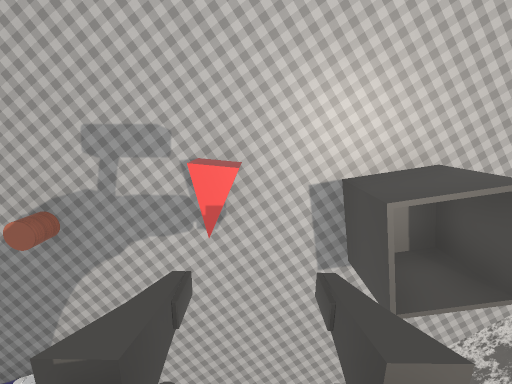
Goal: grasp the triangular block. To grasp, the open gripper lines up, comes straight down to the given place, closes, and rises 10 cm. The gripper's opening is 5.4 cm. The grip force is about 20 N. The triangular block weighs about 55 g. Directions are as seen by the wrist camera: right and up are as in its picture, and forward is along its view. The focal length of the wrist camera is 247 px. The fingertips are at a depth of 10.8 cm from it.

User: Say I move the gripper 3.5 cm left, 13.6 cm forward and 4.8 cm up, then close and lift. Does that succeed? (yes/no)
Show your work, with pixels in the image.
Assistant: Open fingertips: [192, 183] and [246, 184]
Their height above the table: 0.8 cm
Way in: clear.
The fingers overlap it by 3.4 cm from their tips.
Width at the pads: 3.2 cm
Once gripped, the pads press on it about 20° from head-on.
Weight: about 55 g
Center of mass: [215, 186], 0.1 cm horizontally from the middle of where it's gripped
The pads can hold that.
Answer: yes
